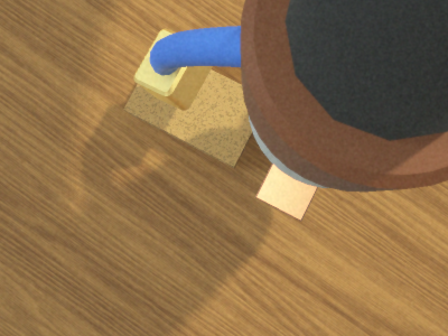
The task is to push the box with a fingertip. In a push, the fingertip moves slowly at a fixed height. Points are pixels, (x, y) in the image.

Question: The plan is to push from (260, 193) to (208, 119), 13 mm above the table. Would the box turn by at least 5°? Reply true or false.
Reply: false
